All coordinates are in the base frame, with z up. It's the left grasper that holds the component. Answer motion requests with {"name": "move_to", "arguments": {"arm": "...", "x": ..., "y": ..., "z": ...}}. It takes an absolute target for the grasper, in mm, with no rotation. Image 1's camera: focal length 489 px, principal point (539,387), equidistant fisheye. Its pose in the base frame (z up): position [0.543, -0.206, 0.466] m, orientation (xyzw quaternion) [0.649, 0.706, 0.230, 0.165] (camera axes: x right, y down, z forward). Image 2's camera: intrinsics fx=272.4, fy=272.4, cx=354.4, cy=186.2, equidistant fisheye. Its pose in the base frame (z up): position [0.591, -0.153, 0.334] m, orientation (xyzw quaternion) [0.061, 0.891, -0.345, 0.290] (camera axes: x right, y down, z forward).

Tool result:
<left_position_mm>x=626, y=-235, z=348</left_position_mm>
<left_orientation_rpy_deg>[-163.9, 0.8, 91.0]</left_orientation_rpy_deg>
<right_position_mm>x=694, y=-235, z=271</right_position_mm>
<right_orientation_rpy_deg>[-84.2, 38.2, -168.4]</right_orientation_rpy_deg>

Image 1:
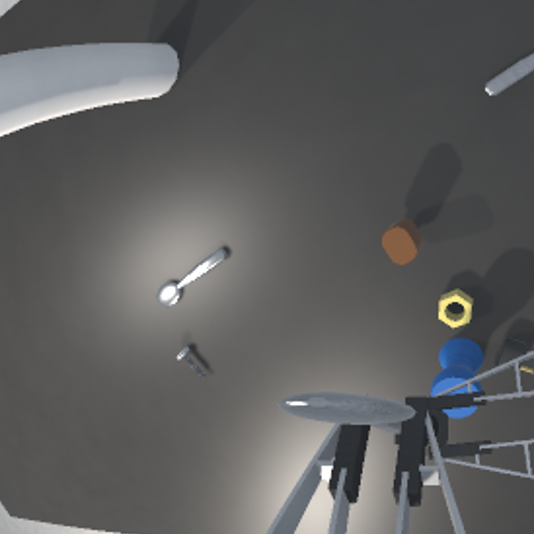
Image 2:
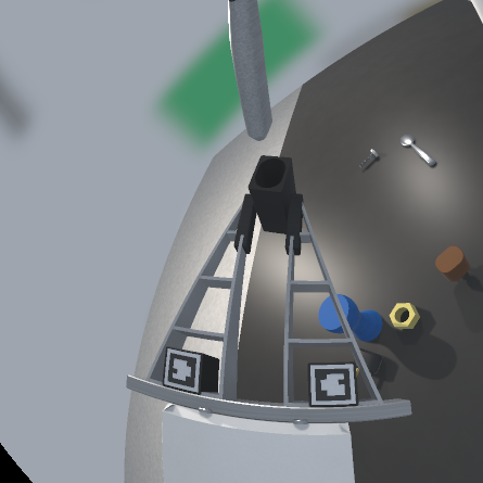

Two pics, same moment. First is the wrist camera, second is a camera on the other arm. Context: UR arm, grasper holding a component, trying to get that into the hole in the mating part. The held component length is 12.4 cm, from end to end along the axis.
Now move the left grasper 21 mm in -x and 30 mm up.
{"name": "move_to", "arguments": {"arm": "left", "x": 605, "y": -235, "z": 378}}
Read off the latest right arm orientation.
[-84.2, 38.2, -168.4]
